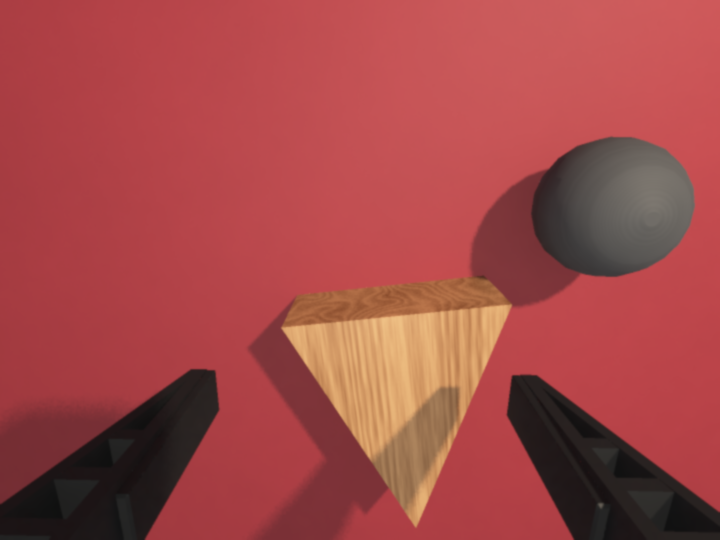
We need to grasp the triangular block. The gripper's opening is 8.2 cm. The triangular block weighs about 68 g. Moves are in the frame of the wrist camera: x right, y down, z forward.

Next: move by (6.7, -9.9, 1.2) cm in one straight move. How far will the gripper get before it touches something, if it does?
About 4.6 cm

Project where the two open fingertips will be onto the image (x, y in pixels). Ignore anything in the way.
(446, 62) and (710, 64)

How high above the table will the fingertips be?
1.8 cm

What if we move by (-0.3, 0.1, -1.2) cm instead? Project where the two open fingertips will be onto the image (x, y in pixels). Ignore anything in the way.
(187, 409) and (513, 414)

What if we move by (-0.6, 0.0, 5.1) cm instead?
(247, 352) and (448, 356)
